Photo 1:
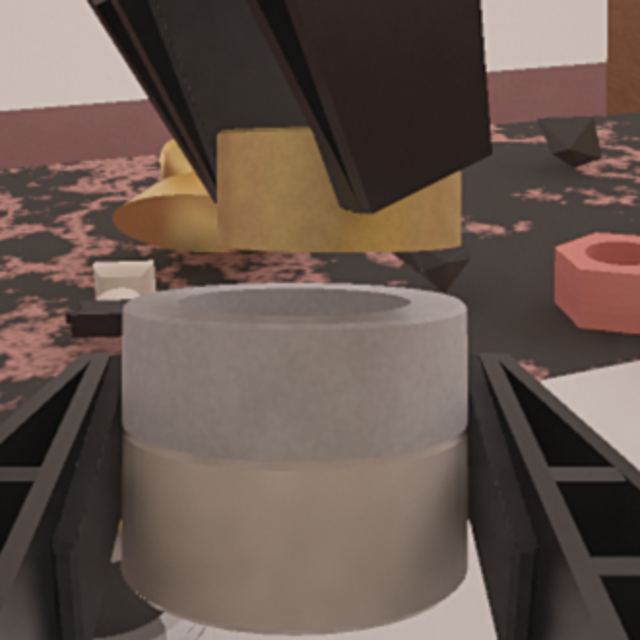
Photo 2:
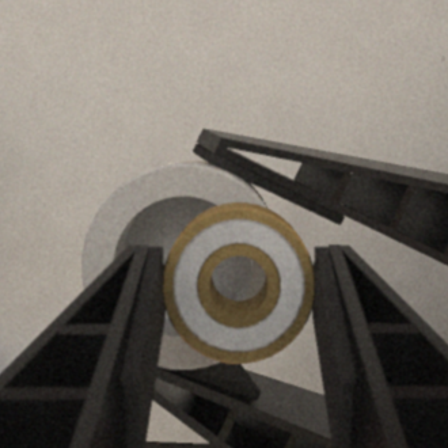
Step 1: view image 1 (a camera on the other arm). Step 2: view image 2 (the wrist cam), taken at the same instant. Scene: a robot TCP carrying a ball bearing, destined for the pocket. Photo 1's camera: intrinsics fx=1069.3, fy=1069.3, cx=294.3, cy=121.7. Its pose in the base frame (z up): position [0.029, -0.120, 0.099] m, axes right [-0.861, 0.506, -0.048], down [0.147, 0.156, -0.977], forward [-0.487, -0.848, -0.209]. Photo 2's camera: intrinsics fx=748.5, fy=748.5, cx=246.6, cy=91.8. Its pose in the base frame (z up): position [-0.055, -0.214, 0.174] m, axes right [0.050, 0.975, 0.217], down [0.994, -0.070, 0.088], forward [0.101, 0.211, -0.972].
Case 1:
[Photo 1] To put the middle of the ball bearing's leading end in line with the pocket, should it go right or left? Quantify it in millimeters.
left, 3.8 mm
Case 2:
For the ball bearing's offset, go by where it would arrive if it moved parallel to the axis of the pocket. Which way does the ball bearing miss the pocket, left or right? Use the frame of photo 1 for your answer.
right
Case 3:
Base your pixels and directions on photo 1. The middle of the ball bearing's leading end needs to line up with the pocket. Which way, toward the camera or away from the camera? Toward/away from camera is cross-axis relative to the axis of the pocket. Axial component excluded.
away
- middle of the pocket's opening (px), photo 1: (294, 300)
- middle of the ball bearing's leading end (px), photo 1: (338, 243)
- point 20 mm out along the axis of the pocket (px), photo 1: (294, 84)
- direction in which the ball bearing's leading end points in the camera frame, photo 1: [0.00, 1.00, -0.05]
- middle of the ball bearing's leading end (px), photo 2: (238, 273)
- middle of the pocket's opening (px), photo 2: (182, 266)
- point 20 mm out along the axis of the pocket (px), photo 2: (170, 291)
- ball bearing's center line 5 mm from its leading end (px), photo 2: (238, 279)
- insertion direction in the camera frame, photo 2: [-0.01, 0.07, 1.00]
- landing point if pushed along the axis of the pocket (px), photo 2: (238, 266)
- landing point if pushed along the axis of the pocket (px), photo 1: (338, 311)
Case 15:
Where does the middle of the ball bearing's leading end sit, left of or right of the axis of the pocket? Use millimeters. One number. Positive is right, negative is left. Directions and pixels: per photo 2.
8.7
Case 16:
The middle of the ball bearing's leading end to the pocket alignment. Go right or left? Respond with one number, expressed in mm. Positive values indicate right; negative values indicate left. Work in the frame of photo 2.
-8.7
